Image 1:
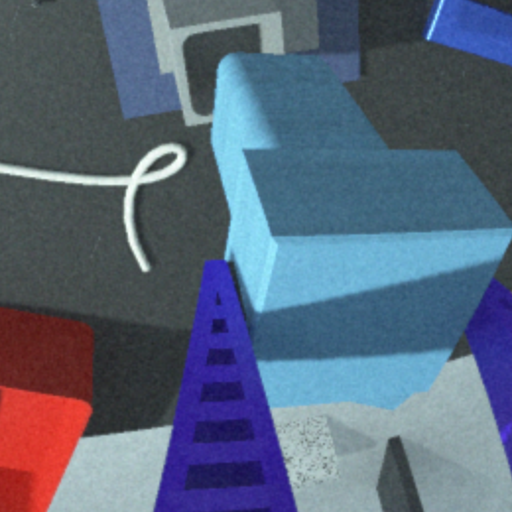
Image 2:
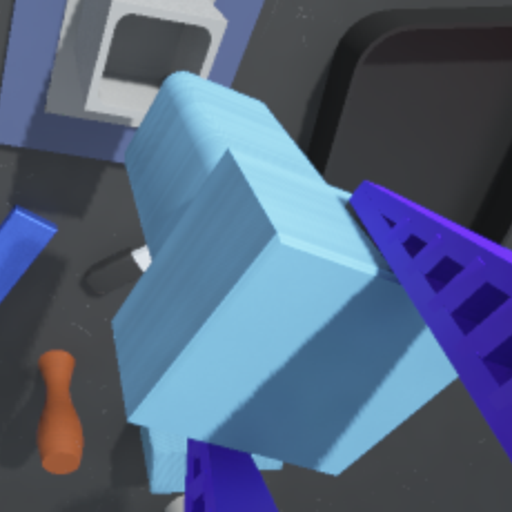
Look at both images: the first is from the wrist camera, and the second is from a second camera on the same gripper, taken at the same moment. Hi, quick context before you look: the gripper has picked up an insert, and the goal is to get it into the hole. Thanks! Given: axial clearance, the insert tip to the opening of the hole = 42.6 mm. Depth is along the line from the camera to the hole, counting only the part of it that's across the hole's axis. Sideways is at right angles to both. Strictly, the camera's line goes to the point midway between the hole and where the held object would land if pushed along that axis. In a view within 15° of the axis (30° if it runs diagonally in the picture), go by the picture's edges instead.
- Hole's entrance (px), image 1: (232, 70)
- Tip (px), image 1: (269, 105)
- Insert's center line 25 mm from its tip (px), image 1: (289, 147)
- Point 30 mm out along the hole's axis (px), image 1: (248, 107)
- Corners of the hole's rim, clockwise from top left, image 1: (179, 35), (273, 20), (279, 103), (193, 118)
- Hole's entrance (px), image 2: (153, 67)
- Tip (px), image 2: (194, 136)
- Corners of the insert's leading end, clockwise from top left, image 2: (172, 66), (275, 107), (212, 198), (117, 163)
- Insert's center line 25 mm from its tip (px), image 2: (215, 179)
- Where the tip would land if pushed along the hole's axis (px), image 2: (167, 82)
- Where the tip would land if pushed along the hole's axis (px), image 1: (242, 52)
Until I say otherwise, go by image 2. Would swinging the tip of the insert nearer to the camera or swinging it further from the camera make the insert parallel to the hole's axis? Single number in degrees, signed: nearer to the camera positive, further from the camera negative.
0.0
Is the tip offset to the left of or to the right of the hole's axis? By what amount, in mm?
2 mm right
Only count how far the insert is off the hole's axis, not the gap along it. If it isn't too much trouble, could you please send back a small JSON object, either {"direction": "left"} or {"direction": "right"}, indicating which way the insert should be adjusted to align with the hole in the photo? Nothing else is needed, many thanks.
{"direction": "left"}
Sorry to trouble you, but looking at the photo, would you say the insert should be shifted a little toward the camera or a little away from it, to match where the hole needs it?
toward
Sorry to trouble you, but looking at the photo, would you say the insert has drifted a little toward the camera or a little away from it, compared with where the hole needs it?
away
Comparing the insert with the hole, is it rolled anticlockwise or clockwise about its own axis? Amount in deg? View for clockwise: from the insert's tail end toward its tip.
11.7° clockwise
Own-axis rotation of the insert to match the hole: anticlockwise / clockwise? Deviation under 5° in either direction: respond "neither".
Anticlockwise
